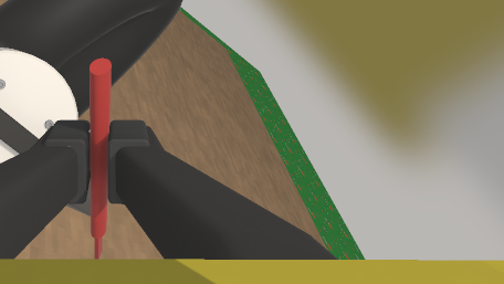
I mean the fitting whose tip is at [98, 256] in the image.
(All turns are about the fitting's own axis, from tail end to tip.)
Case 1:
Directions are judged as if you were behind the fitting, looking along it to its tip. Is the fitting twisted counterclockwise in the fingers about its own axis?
No
